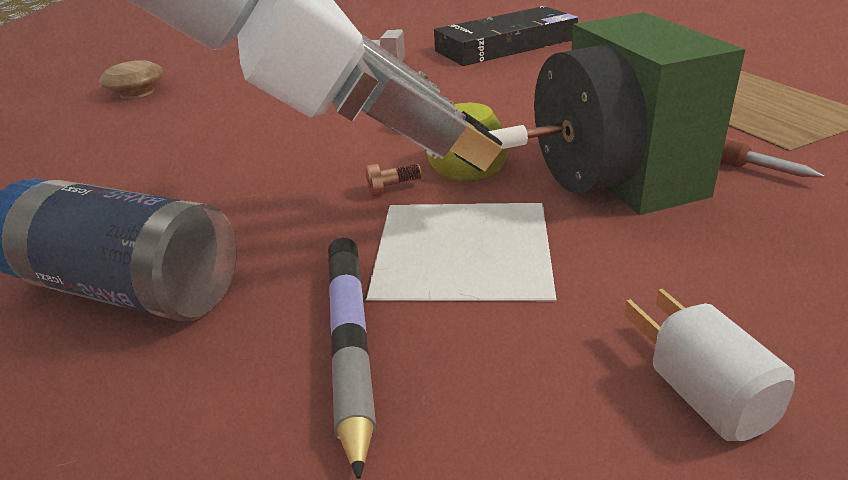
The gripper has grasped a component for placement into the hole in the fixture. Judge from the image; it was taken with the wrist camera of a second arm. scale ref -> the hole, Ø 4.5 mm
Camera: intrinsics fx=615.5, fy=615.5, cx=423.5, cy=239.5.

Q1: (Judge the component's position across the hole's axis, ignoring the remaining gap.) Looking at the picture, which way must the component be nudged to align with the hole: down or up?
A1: Down

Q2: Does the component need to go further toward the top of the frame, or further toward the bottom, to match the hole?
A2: Further toward the bottom
